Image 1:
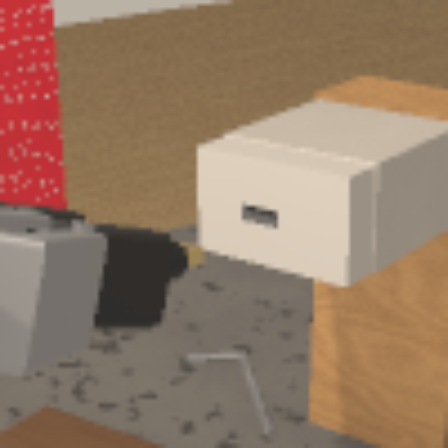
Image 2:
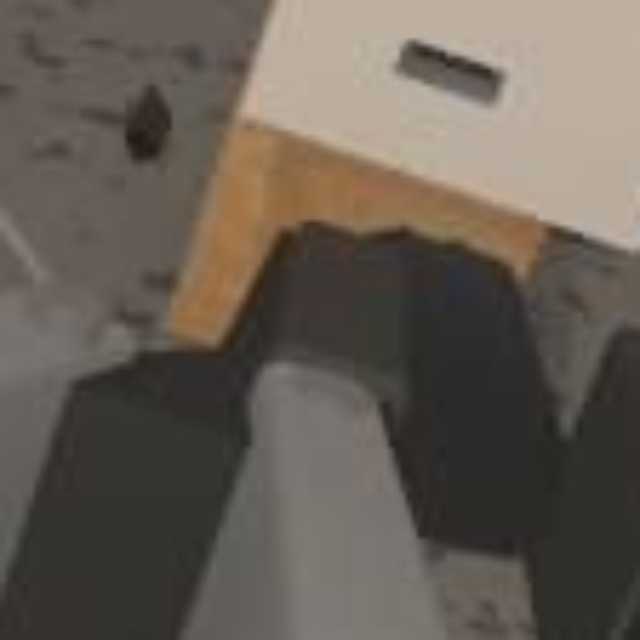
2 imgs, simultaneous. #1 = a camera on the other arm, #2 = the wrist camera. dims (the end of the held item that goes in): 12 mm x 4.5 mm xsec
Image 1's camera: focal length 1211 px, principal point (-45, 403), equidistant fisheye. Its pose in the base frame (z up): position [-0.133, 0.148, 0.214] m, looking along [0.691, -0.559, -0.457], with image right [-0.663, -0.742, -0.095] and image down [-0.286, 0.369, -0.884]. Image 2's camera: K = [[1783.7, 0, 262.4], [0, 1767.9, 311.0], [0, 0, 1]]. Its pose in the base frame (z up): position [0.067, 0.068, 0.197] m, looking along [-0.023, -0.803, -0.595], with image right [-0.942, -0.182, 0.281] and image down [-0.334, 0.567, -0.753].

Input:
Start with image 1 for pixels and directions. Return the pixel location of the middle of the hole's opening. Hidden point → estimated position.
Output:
(259, 215)
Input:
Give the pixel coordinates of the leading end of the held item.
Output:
(184, 251)
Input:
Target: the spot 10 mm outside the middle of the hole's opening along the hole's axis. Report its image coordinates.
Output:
(238, 225)
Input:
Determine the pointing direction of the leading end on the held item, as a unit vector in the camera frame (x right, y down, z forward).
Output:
[0.66, -0.23, 0.72]
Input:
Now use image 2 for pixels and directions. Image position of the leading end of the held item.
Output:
(419, 232)
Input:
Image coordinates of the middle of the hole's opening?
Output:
(450, 73)
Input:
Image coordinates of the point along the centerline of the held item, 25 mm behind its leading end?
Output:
(441, 349)
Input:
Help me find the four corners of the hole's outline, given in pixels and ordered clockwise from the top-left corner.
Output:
(406, 38), (508, 73), (493, 107), (393, 72)
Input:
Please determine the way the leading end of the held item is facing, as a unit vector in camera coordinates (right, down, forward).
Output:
[0.00, -0.45, 0.89]
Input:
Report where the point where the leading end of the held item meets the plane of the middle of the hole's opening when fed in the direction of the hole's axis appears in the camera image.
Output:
(450, 73)
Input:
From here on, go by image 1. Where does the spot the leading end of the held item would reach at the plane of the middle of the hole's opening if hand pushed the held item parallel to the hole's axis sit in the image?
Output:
(259, 216)
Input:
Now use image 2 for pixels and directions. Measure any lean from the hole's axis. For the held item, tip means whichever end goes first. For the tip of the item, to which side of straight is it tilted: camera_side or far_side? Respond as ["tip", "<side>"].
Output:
["tip", "far_side"]
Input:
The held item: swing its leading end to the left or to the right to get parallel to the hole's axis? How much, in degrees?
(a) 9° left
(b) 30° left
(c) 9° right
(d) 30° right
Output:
c
